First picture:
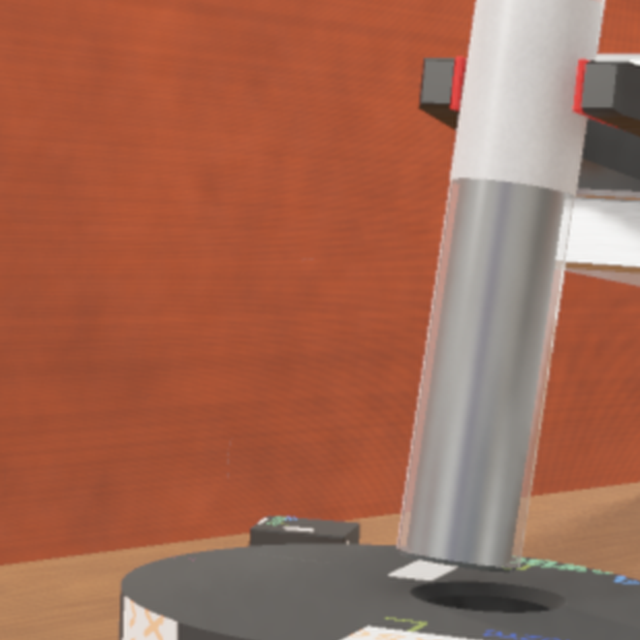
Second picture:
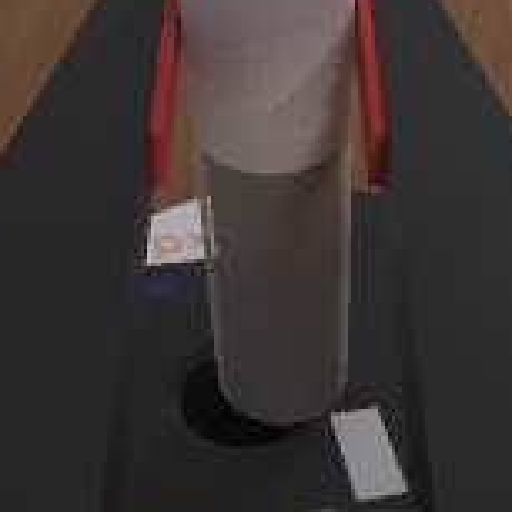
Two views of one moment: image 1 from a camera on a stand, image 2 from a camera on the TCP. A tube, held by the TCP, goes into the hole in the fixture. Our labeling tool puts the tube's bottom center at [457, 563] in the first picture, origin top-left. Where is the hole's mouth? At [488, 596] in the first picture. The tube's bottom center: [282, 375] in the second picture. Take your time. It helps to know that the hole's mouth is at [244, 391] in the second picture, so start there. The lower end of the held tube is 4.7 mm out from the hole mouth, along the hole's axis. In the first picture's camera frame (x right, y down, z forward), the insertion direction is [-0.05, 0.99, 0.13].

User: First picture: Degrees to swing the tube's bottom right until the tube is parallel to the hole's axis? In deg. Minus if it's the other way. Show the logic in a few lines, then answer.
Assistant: Bottom at [457, 563]
50 mm back along its center line: [501, 261]
If it were straight, that would be at [475, 258]
The difference has a component of 26.5 px right
At about 6.17 px/mm, that's 26.5 / 6.17 = 4.3 mm
Its top leans asin(4.3 / 50) = 5° that way, so its bottom points left
So: 5

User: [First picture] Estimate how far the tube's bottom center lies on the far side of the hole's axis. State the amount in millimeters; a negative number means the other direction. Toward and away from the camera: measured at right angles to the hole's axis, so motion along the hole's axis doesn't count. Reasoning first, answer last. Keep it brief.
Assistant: The first picture: bottom at [457, 563], hole at [488, 596]
The second picture: bottom at [282, 375], hole at [244, 391]
Let g be the gap along the axis, d the offset away from the first picture's camera, and s the offset to the right in the first picture
s ≈ -5.4 mm
In the first picture it looks 5.1 mm out along the axis: 0.98 g + 0.19 d = 5.1
In the second picture it looks 2.7 mm out along the axis: 0.64 g - 0.7 d - 0.33 s = 2.7
Solving: g = 4.6 mm, d = 2.9 mm
So: 2.9

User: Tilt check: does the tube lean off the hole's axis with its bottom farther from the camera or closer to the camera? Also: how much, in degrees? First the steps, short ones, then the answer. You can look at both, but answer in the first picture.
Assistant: If it were straight, the tube would be seen about 80° from end-on
It's seen about 86° from end-on
Its top leans 86 - 80 = 6° farther from the camera, so its bottom points closer to the camera
So: closer, 6°
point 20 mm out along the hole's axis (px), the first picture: [496, 475]
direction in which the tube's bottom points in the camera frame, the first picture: [-0.14, 0.99, 0.03]
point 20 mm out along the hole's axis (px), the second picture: [242, 313]
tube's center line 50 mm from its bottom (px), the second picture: [274, 177]
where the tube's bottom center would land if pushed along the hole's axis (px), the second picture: [282, 392]
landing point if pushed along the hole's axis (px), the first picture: [455, 590]
